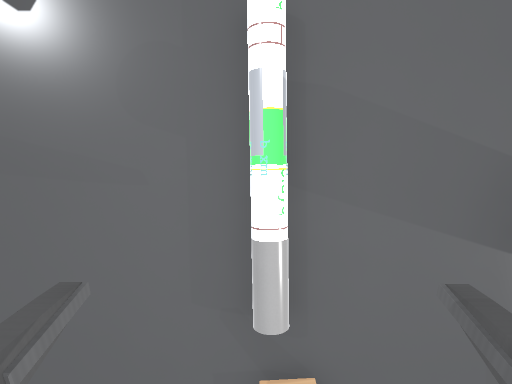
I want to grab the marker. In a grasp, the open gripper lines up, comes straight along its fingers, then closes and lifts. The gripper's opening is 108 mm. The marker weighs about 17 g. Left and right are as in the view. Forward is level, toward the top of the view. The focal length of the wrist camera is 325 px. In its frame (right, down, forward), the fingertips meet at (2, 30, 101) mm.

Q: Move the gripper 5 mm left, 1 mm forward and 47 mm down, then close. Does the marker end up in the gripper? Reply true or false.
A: true

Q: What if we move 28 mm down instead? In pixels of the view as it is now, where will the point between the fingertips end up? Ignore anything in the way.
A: (261, 262)

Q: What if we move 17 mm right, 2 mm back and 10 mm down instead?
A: (311, 283)

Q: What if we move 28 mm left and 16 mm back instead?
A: (172, 336)
